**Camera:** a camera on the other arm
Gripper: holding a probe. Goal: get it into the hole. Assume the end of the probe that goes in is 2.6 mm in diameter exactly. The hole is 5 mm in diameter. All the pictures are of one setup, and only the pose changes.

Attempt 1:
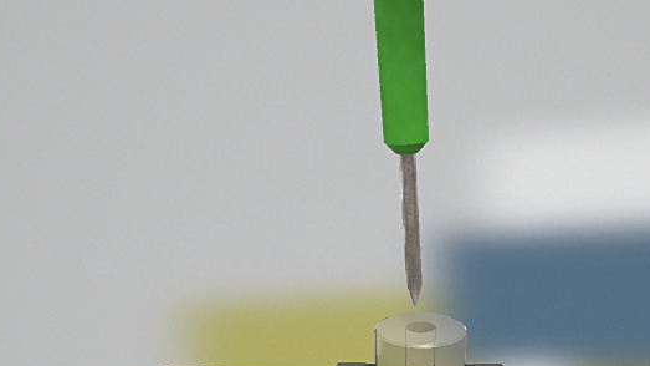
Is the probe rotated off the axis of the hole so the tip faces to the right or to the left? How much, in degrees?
right, 3°
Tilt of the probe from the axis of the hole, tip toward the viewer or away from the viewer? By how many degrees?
away, 4°
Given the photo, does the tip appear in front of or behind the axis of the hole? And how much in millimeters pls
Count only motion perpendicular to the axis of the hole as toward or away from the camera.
behind, 0.1 mm
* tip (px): (415, 305)

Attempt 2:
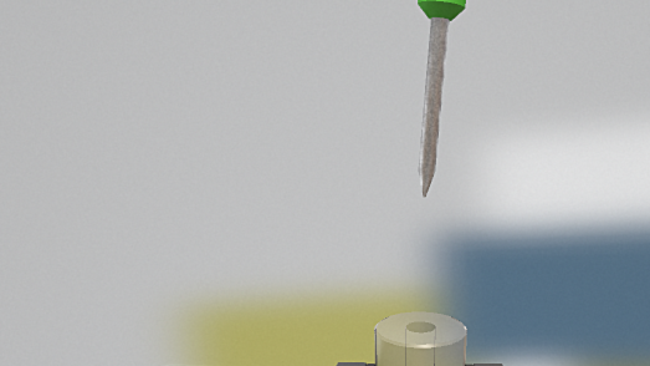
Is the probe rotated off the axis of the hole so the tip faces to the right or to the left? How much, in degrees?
left, 4°
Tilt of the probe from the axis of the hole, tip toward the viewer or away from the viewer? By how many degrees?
toward, 2°
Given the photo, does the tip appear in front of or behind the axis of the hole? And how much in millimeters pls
in front, 1.0 mm
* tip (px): (424, 197)

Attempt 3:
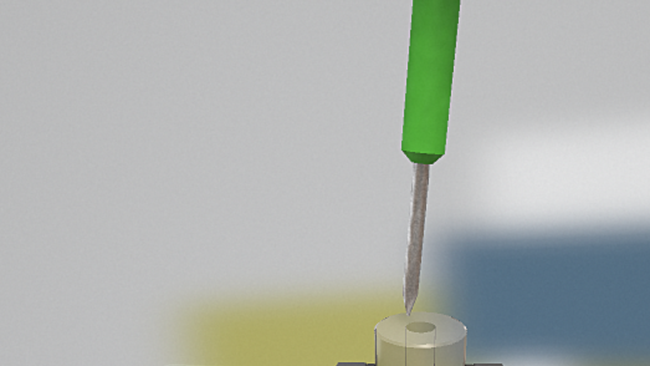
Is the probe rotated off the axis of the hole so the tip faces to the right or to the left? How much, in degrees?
left, 5°
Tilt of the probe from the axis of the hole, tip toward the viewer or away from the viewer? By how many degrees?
toward, 2°
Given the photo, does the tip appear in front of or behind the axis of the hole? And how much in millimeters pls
in front, 0.4 mm
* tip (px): (408, 315)

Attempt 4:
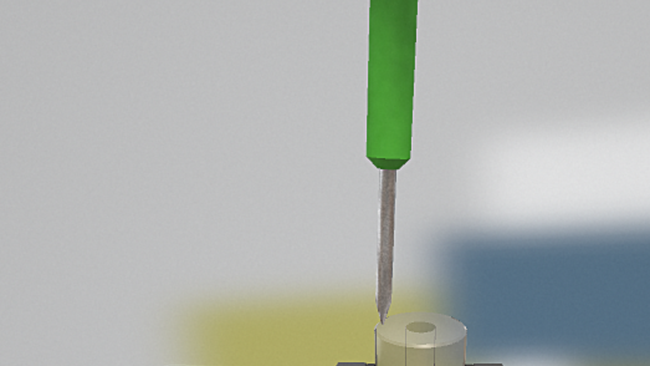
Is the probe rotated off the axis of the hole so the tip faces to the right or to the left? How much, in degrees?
left, 2°
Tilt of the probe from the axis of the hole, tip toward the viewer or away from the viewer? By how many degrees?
toward, 2°
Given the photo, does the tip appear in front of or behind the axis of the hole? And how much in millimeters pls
in front, 2.1 mm
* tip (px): (382, 324)

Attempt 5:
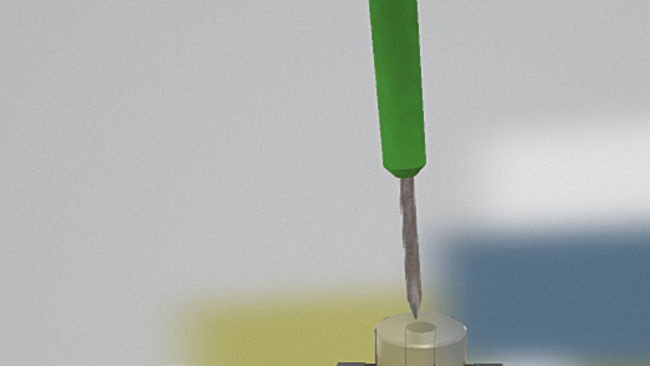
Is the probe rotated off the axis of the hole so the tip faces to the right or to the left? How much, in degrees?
right, 4°
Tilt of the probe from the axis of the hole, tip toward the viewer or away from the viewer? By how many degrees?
away, 5°
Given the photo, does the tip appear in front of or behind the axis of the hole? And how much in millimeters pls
behind, 3.5 mm
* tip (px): (416, 318)

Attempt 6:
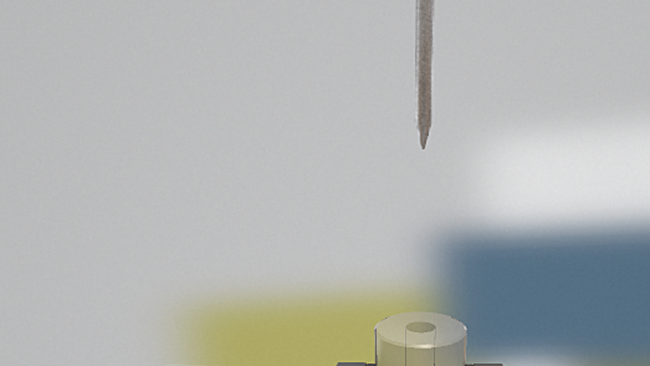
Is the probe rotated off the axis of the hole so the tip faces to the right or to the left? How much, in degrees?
0°
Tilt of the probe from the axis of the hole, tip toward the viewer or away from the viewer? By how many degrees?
0°
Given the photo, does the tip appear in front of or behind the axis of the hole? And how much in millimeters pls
0.0 mm
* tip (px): (423, 149)
